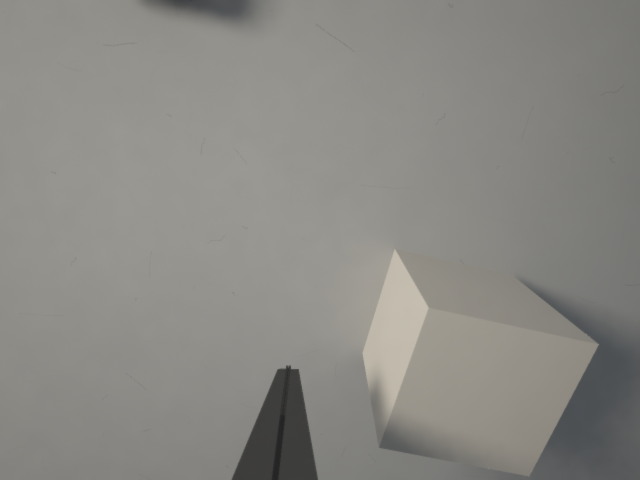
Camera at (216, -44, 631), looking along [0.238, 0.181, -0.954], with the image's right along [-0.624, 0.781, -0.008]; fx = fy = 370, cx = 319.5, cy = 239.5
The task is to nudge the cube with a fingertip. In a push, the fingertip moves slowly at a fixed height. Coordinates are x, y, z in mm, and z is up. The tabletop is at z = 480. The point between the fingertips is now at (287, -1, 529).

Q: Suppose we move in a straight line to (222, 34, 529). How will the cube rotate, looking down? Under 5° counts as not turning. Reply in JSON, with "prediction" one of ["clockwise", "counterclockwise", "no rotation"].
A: {"prediction": "clockwise"}

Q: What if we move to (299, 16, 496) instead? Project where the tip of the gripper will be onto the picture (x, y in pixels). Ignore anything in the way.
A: (312, 371)

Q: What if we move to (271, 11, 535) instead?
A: (350, 382)

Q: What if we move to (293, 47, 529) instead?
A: (387, 464)

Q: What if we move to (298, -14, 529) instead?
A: (239, 383)
